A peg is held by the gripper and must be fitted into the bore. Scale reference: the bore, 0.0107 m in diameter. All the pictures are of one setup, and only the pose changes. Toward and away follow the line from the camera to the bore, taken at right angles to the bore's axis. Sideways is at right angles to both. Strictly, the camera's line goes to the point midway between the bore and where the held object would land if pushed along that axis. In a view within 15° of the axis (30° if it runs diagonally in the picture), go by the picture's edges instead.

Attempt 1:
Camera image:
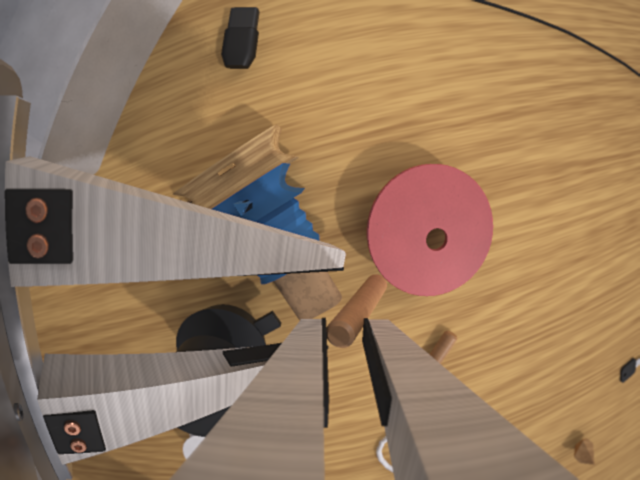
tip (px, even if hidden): [376, 283]
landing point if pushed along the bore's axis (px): [372, 273]
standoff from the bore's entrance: 13.6 mm

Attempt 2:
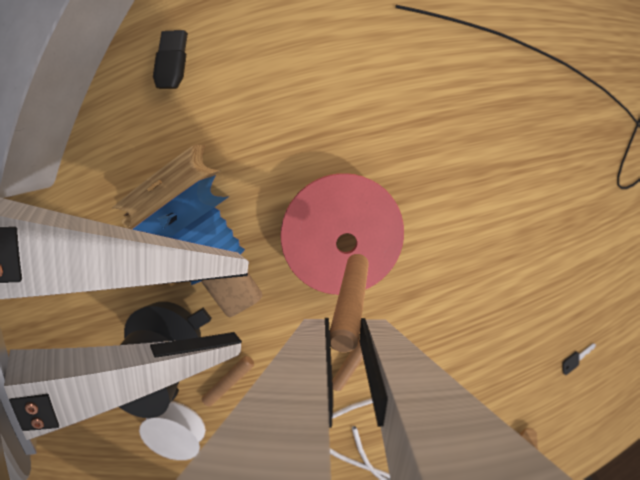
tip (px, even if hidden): [357, 262]
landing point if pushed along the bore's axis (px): [346, 242]
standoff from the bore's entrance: 30.6 mm
